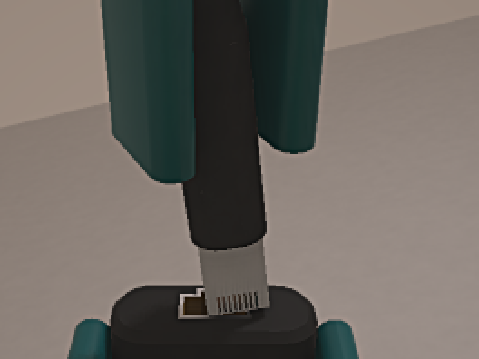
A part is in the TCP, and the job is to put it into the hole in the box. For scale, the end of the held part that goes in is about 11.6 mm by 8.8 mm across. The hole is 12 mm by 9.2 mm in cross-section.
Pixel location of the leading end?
(236, 303)
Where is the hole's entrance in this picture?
(214, 305)
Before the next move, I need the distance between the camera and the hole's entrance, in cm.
14.5 cm
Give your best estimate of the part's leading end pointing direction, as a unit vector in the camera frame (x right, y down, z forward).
[0.12, 0.85, 0.50]
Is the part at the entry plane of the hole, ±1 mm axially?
Yes
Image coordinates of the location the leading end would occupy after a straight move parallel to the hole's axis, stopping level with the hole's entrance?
(236, 307)
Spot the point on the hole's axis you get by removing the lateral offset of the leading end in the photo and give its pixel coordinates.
(214, 302)
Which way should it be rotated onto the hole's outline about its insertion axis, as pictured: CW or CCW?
CW
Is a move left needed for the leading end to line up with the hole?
Yes
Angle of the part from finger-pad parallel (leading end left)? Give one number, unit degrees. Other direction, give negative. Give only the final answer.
-3
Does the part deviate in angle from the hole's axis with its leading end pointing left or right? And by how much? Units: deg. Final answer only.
7° right
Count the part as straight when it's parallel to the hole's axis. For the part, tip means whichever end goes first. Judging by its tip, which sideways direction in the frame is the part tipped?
Right
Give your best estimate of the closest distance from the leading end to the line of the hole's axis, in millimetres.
4
